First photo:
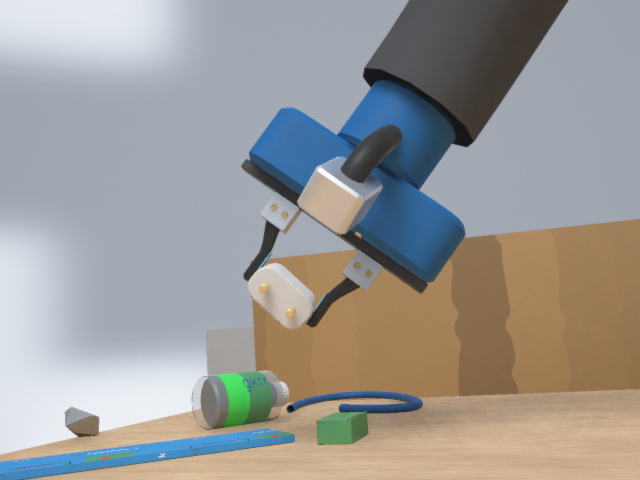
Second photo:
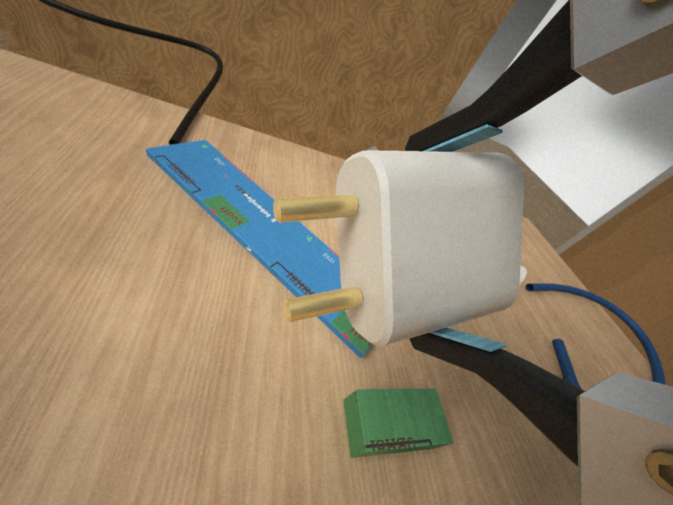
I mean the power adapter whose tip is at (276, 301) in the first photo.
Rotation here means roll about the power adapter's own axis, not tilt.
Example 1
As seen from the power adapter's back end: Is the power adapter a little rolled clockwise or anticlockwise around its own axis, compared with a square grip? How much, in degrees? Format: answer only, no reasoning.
Anticlockwise, 8°
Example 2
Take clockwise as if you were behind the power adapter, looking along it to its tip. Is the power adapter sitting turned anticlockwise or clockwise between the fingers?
Anticlockwise
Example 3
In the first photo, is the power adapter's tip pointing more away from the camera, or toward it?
Toward
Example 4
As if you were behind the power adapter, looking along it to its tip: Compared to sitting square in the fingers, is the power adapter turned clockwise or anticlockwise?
Anticlockwise
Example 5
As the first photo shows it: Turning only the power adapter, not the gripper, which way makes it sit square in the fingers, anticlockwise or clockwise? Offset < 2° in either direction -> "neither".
Anticlockwise
